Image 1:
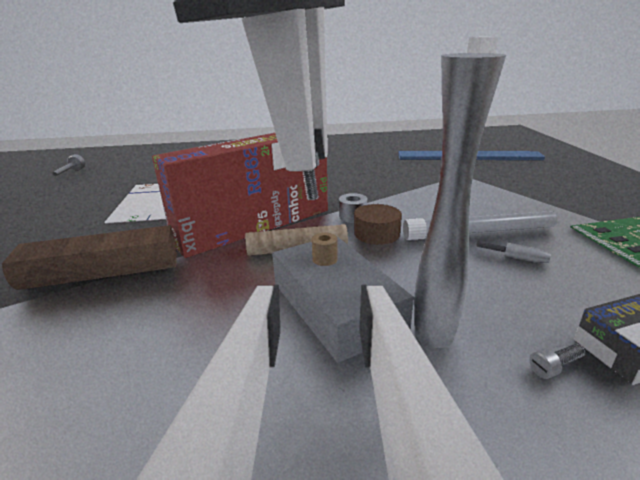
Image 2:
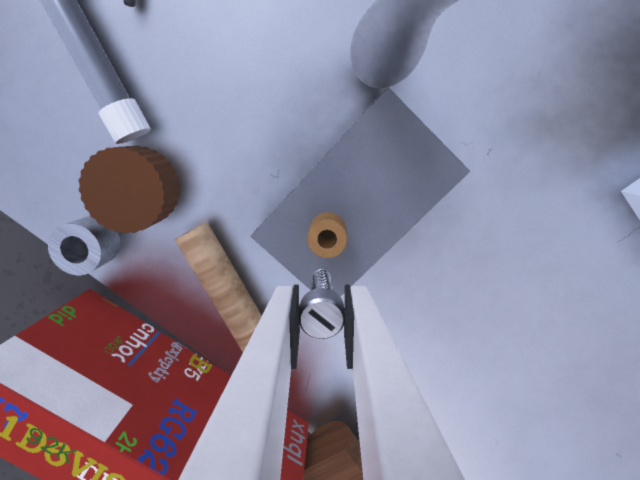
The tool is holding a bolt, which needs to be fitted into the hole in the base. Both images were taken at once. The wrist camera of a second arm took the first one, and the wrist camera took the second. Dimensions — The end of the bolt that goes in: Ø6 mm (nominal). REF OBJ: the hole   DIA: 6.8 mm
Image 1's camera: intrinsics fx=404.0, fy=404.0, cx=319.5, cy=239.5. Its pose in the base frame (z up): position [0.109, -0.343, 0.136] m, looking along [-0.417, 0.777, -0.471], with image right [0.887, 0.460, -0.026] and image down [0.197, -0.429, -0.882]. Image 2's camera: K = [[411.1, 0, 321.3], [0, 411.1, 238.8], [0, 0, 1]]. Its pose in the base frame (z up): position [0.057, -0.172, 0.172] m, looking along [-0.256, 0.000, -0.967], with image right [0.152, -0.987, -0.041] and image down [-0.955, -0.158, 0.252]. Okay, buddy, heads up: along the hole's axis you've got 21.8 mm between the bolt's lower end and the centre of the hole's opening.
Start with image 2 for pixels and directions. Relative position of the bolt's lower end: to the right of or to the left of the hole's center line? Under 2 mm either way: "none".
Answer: none
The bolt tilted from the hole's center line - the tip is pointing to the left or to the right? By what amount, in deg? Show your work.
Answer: Tip at (321, 277)
20 mm back along its center line: (321, 312)
If it were straight, that would be at (318, 305)
The difference has a component of 4.1 px to the right
At about 4.01 px/mm, that's 4.1 / 4.01 = 1.0 mm
Its rear end leans asin(1.0 / 20) = 3° that way, so its tip points to the left
Final answer: left, 3 degrees
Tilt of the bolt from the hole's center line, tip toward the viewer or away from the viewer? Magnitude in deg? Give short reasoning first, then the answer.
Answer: If it were straight, the bolt would be seen about 20° from end-on
It's seen about 26° from end-on
Its rear end leans 26 - 20 = 6° away from the viewer, so its tip points toward the viewer
Final answer: toward, 6 degrees
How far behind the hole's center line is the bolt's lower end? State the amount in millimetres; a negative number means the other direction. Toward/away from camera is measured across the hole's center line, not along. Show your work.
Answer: Image 2: tip at (321, 277), hole at (327, 239)
Image 1: tip at (312, 198), hole at (324, 237)
Let g be the gap along the axis, d the offset away from image 2's camera, and s the offset to the right in image 2
s ≈ -0.3 mm
In image 2 it looks 11.5 mm out along the axis: 0.25 g + 0.97 d = 11.5
In image 1 it looks 20.6 mm out along the axis: 0.88 g + 0.2 d - 0.42 s = 20.6
Solving: g = 21.9 mm, d = 6.2 mm
Final answer: 6.2
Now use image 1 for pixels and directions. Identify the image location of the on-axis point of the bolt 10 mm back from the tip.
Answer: (310, 179)
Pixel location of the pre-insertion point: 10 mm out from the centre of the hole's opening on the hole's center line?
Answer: (324, 220)
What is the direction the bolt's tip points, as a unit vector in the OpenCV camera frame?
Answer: [0.13, 0.87, 0.47]
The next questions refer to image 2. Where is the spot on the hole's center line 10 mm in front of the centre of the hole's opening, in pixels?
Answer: (326, 247)
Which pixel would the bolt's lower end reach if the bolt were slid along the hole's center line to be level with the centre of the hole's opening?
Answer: (324, 256)
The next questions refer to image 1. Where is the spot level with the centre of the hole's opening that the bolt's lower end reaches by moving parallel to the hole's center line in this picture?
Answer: (314, 235)
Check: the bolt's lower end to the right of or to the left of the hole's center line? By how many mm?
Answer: left, 5.5 mm
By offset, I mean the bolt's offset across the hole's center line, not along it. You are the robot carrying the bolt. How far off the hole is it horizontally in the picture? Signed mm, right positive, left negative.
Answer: -5.5 mm
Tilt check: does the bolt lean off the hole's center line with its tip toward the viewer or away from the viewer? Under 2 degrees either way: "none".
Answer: none
